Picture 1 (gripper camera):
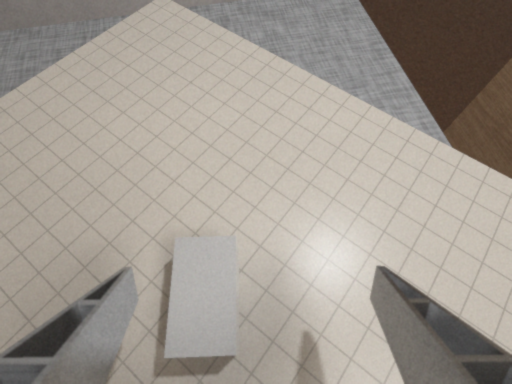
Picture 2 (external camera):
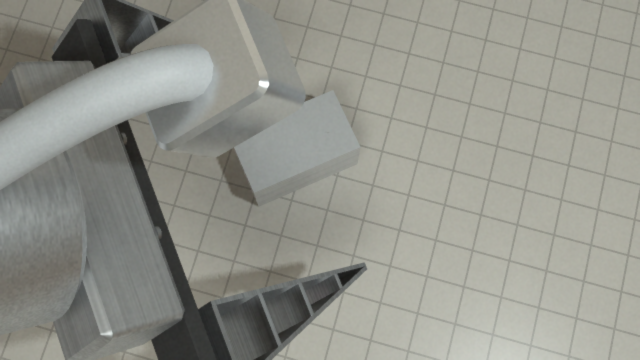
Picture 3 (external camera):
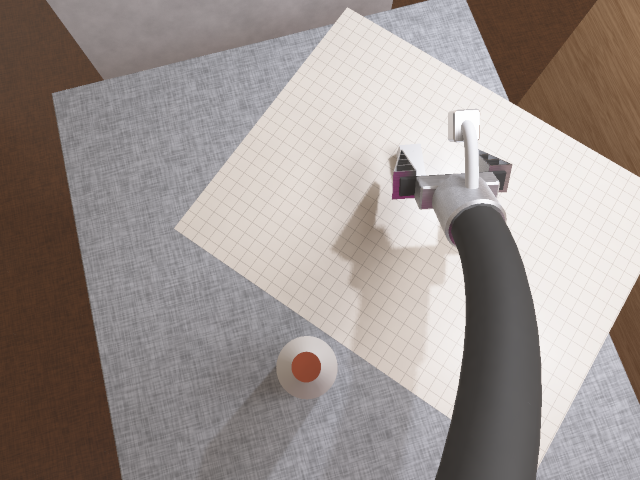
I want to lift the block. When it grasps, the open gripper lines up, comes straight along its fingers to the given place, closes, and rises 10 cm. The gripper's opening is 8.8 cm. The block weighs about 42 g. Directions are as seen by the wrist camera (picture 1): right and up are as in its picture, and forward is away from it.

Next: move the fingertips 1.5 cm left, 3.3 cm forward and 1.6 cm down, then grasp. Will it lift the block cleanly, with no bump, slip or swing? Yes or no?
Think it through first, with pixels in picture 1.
Open fingertips: (131, 295) and (314, 294)
Their height above the table: 2.2 cm
Way in: clear.
The fingers overlap it by 2.0 cm from their tips.
Width at the pads: 3.0 cm
Once gripped, the pads press on it head-on.
Weight: about 42 g
Center of mass: (207, 295)
The pads can hold that.
Answer: Yes

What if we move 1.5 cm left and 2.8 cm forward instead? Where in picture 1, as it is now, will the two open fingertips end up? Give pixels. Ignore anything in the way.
(128, 264) and (316, 263)

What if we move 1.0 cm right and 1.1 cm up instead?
(163, 253) and (401, 253)

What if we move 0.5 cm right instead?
(149, 284) and (386, 283)

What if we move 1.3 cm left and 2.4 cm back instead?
(57, 309) and (362, 308)

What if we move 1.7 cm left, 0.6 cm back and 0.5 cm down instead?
(80, 305) and (332, 304)
